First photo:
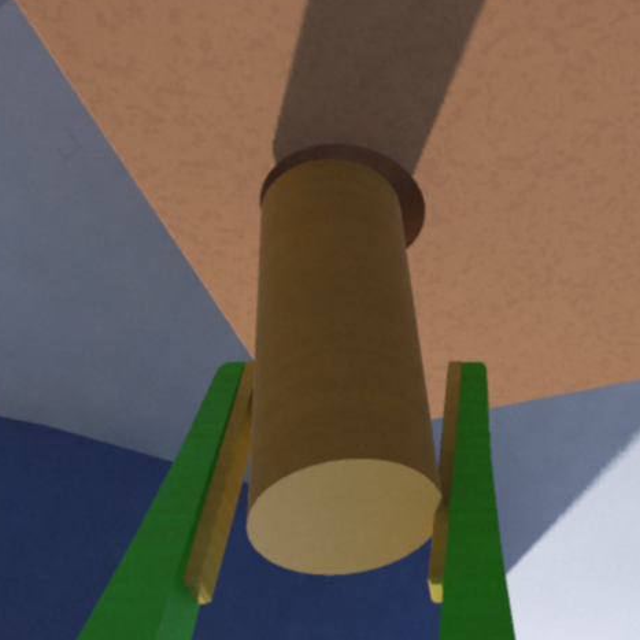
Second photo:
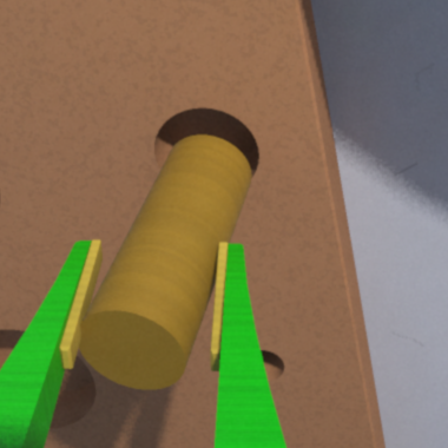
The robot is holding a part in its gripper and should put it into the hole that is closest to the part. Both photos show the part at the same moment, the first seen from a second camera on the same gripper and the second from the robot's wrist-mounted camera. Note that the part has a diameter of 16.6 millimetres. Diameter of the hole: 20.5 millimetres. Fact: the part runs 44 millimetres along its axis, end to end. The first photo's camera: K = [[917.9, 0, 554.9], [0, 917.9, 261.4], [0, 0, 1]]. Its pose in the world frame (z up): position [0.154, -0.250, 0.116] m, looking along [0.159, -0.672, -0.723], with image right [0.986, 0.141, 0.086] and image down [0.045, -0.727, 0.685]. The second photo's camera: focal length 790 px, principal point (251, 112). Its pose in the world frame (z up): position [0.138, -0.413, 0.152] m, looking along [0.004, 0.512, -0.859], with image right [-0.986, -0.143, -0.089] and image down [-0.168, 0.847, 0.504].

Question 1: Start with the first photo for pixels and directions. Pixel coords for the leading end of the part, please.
(331, 216)

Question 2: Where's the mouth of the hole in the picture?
(343, 209)

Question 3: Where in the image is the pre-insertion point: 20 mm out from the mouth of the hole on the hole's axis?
(329, 326)

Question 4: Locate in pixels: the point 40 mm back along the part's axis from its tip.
(345, 482)

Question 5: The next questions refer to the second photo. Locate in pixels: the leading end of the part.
(209, 171)

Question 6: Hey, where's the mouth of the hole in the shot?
(206, 153)

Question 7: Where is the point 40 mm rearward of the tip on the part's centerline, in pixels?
(139, 330)

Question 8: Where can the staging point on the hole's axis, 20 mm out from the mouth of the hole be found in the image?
(190, 217)

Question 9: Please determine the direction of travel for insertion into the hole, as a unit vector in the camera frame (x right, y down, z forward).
[0.09, -0.50, 0.86]

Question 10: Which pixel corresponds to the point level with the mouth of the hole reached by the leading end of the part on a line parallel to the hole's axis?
(211, 161)

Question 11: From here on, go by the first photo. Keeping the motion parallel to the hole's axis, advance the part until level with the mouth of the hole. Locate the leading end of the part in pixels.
(334, 199)

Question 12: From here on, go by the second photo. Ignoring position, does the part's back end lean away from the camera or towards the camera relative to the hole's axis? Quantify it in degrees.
away, 4.3 degrees

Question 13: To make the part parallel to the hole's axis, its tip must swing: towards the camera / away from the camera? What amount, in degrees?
away, 4.3 degrees

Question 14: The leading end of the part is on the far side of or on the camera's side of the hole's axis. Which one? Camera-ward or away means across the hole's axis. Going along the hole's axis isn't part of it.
far side

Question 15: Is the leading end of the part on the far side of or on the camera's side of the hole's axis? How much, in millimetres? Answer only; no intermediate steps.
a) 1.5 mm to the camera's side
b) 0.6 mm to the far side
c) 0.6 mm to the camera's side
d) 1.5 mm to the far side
d

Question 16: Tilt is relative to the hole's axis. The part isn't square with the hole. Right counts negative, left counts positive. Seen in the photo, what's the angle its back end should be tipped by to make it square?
-6.5°

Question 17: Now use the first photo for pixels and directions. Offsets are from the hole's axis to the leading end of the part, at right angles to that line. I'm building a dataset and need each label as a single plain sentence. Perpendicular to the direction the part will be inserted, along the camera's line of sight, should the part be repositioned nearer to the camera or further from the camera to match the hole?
It should be repositioned further from the camera.
